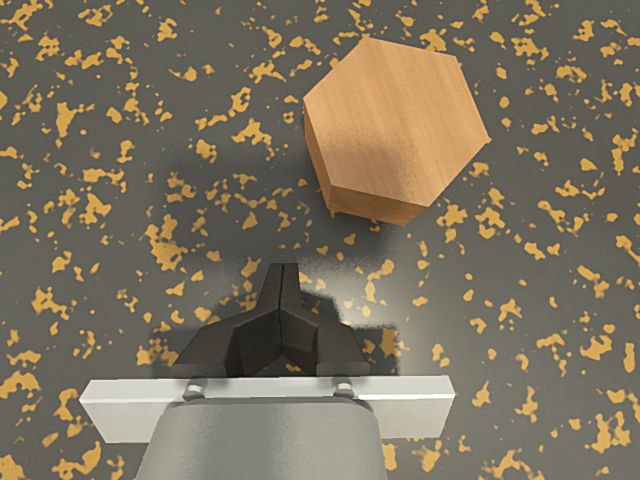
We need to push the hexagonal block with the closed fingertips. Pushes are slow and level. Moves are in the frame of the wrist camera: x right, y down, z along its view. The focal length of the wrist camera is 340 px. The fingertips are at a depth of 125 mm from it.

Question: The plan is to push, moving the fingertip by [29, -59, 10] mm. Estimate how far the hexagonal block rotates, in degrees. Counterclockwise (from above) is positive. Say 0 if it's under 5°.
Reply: -29

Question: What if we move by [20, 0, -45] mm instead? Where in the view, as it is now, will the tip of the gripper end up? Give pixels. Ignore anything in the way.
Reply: [349, 313]

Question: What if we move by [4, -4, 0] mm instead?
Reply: [295, 276]

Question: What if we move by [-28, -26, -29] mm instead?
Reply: [176, 208]
